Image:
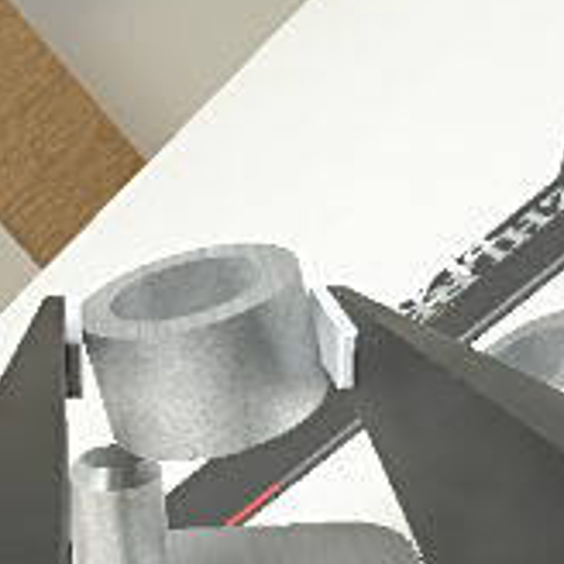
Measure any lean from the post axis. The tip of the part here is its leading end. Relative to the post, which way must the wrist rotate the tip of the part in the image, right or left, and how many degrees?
Left, 12 degrees

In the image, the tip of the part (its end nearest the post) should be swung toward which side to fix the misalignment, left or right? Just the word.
left

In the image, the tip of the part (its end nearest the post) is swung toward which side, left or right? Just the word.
right

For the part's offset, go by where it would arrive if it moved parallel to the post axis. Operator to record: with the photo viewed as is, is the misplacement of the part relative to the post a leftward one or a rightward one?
Rightward

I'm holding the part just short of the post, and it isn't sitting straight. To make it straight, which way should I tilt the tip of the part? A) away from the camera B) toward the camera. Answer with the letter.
B

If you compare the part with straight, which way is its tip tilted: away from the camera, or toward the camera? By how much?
Away from the camera, 6 degrees

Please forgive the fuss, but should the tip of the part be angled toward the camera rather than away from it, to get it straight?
Yes
